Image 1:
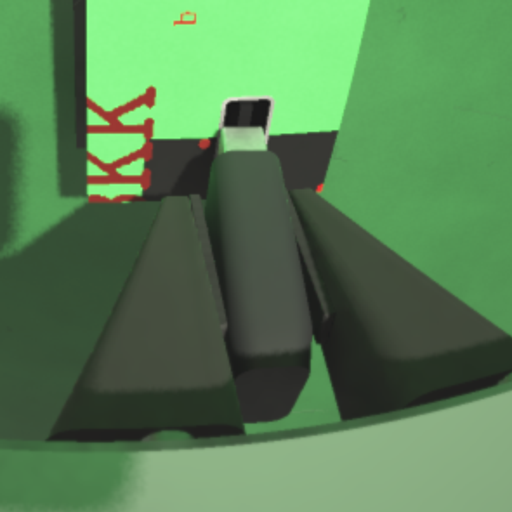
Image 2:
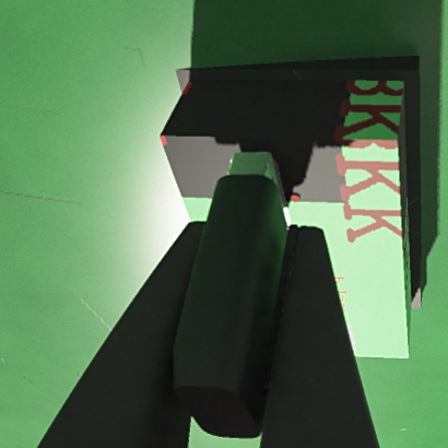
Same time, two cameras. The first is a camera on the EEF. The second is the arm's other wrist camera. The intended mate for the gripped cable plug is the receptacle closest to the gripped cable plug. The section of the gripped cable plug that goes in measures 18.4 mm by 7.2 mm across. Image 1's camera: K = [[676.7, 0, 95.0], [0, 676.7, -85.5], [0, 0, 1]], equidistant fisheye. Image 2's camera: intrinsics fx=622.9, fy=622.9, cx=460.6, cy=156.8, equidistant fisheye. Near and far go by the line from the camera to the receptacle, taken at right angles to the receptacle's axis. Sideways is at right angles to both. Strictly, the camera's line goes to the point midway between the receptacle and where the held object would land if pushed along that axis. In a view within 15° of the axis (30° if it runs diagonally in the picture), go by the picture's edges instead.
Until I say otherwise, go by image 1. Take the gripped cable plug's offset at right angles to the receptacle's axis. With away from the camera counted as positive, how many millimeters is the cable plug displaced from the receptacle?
3.6 mm
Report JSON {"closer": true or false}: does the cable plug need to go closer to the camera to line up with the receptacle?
{"closer": true}
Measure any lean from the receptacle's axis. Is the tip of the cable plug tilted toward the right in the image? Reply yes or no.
yes
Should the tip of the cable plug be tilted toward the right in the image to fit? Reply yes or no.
no
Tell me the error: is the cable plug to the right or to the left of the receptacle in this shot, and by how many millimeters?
To the left, 2.1 millimeters
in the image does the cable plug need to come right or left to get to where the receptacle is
right
